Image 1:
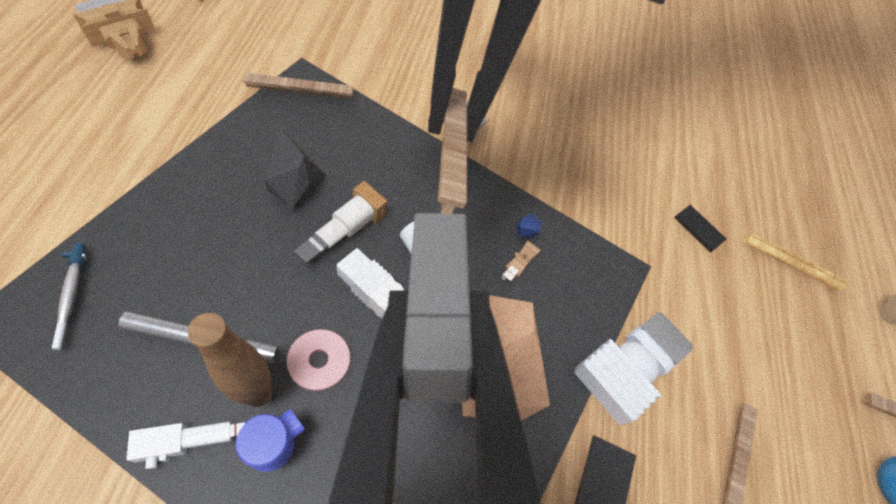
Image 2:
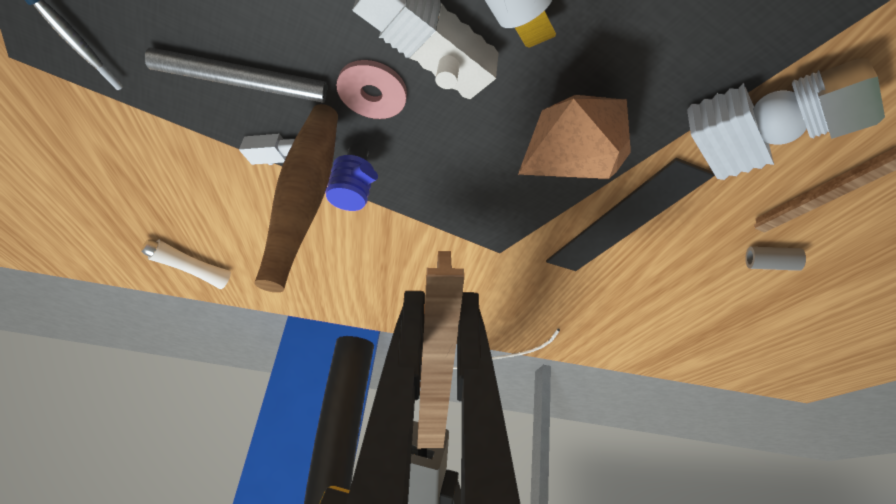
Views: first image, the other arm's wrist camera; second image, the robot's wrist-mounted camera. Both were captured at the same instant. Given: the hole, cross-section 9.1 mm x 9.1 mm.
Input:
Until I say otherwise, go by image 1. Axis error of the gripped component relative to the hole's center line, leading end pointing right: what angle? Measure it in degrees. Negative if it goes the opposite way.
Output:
-2

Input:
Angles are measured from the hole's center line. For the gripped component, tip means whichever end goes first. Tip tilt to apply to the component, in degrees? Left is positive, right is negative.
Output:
-2°

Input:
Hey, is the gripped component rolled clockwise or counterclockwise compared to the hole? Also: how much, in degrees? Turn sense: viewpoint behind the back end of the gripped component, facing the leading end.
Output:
counterclockwise, 17 degrees

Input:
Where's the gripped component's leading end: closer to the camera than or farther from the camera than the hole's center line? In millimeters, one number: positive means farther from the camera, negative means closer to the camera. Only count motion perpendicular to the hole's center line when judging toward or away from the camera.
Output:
-1.6

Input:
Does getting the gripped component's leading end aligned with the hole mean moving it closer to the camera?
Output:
no

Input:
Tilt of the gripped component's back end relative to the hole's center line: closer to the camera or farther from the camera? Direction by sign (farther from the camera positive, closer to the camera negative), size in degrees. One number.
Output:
1
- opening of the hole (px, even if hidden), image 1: [440, 233]
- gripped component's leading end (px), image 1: [449, 209]
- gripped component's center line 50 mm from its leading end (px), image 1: [452, 134]
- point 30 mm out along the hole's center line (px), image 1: [441, 179]
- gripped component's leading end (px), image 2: [430, 436]
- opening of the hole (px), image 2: [423, 444]
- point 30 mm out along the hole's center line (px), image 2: [423, 400]
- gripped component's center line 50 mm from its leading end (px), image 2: [437, 349]
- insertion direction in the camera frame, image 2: [-0.04, 0.74, 0.67]
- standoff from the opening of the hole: 10.4 mm
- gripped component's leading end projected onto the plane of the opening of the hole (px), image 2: [430, 450]
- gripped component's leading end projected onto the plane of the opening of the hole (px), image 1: [449, 229]
